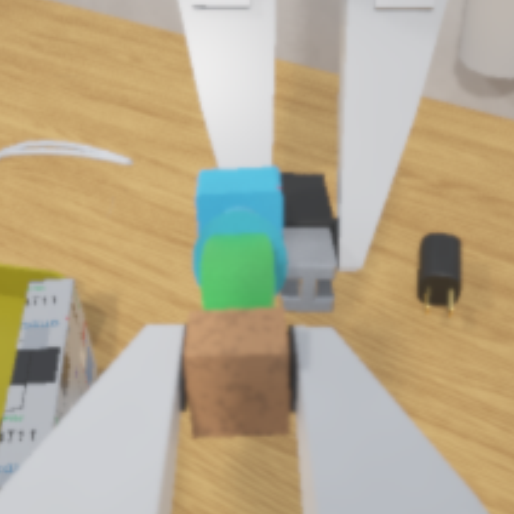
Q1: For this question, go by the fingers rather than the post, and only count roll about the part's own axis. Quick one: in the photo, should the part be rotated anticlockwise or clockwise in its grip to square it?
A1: It should be rotated clockwise in its grip.

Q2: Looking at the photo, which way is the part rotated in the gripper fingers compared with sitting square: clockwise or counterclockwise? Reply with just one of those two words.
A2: counterclockwise

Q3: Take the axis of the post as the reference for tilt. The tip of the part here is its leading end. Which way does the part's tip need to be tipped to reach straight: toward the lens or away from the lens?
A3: Away from the lens, by 6°.

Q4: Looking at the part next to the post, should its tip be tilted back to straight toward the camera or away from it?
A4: Its tip should be tilted back away from the camera.

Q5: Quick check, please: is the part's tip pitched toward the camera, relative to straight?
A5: Yes

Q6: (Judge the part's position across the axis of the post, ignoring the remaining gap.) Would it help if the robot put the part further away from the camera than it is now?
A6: Yes

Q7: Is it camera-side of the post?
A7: Yes.

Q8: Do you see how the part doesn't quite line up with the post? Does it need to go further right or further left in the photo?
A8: It needs to go further right.

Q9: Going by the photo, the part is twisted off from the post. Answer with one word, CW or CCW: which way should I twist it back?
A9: CW
